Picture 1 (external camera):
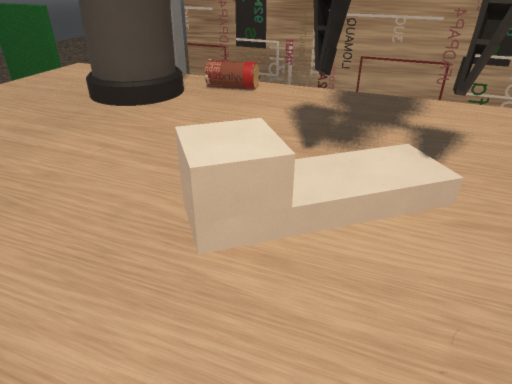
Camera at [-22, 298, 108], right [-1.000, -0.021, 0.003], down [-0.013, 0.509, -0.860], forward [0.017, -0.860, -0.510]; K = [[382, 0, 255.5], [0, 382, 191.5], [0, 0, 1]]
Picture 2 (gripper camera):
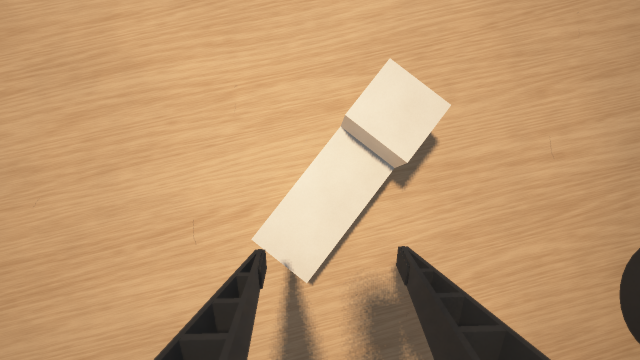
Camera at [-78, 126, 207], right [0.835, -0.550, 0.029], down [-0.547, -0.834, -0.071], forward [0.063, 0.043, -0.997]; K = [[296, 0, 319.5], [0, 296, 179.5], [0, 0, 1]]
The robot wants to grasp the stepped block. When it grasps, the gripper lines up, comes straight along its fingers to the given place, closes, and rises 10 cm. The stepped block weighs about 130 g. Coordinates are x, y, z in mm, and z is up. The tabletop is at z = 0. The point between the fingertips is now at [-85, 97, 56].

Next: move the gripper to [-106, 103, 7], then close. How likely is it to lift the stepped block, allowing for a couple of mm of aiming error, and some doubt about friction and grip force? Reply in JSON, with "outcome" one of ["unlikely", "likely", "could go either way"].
{"outcome": "unlikely"}

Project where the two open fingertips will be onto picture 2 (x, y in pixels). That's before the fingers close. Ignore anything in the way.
[246, 254] and [345, 252]

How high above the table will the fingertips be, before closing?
7 mm

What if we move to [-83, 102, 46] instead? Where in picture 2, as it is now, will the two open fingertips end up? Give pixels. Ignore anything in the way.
[267, 244] and [388, 241]

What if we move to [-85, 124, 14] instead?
[253, 211] and [355, 209]

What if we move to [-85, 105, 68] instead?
[252, 249] and [394, 246]

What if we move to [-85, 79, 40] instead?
[288, 280] and [406, 277]
